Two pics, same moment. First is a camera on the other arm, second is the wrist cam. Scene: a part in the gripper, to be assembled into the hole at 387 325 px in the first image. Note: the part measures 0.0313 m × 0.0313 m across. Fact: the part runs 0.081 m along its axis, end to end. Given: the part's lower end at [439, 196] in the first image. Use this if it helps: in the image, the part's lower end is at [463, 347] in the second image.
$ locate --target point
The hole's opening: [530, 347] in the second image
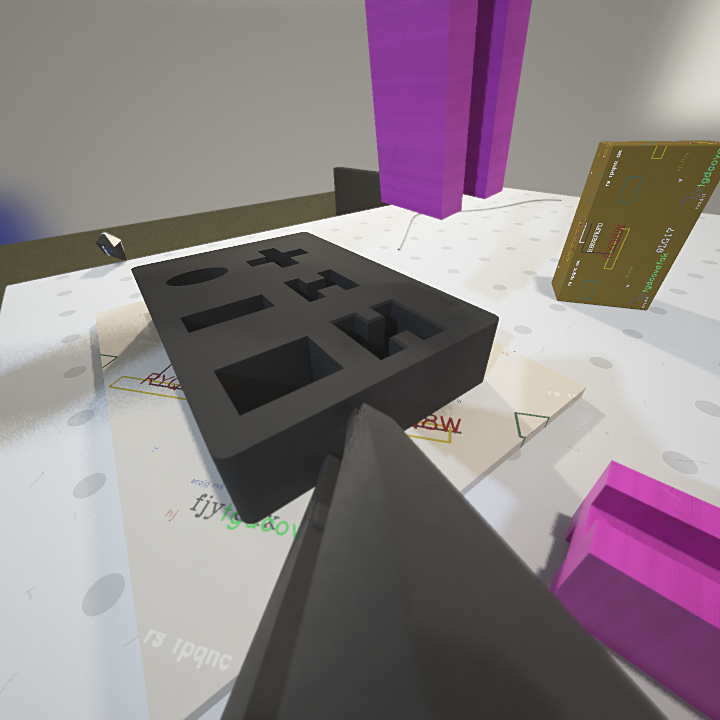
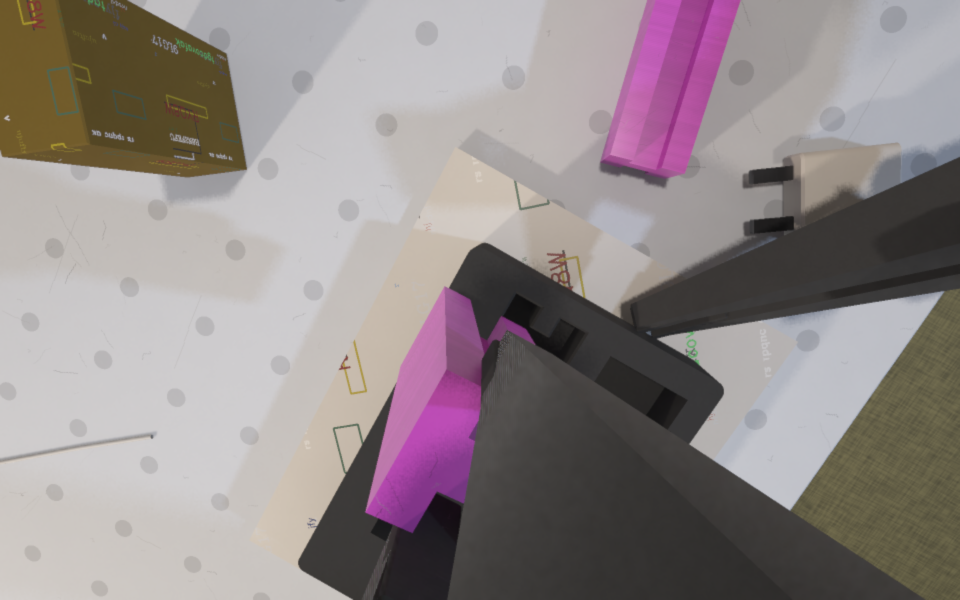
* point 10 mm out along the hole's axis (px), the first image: [387, 303]
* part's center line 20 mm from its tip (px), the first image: [441, 133]
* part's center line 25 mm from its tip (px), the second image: [466, 372]
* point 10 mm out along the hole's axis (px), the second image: [530, 353]
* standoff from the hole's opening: 0.0459 m
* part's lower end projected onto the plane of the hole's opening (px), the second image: [476, 320]
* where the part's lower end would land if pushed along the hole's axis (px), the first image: [427, 306]
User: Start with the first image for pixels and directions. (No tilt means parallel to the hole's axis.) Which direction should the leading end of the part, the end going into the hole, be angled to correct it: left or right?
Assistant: left
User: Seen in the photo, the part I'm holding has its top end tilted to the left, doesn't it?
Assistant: Yes
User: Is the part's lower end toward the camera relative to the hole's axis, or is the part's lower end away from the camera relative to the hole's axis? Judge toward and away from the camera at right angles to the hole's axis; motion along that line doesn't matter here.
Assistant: away
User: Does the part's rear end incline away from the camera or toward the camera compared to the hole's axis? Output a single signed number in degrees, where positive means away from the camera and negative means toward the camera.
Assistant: -8.4
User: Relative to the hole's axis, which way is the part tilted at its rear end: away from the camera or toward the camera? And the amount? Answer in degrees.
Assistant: 8.4° toward
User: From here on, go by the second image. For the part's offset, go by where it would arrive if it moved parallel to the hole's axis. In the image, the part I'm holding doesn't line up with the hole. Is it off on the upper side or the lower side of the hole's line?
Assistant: upper
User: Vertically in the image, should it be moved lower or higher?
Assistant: Lower
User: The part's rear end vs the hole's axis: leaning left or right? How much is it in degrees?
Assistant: 9.4° right
